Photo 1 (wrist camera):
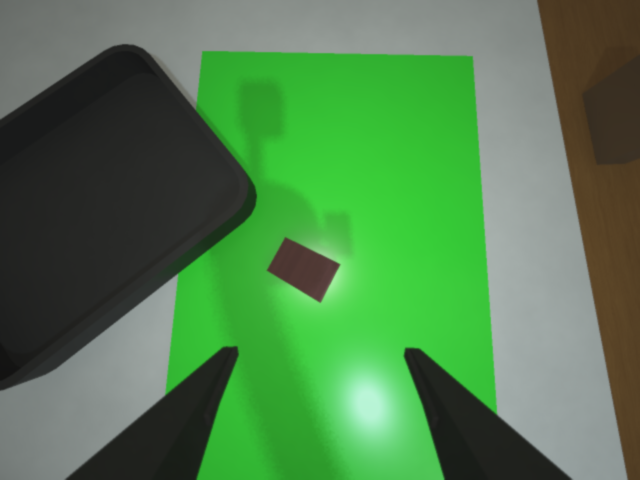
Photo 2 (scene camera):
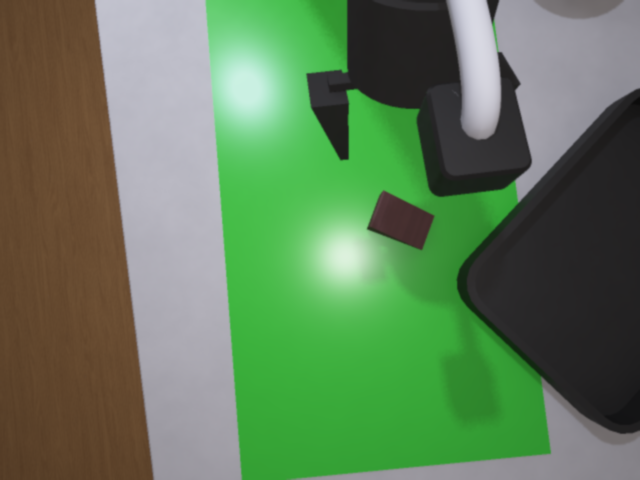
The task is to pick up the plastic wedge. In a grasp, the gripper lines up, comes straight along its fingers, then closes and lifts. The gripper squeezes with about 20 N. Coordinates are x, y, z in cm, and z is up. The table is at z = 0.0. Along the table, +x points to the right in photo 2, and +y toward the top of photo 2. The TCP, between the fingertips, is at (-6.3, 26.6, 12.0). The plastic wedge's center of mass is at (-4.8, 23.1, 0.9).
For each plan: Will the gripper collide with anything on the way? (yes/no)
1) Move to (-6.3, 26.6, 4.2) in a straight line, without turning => no
